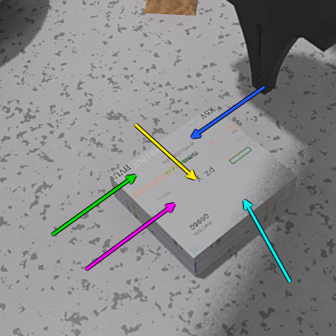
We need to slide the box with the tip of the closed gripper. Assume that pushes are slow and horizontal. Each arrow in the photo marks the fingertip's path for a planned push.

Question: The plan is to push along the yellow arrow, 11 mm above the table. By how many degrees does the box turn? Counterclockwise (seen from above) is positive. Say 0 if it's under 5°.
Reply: 0
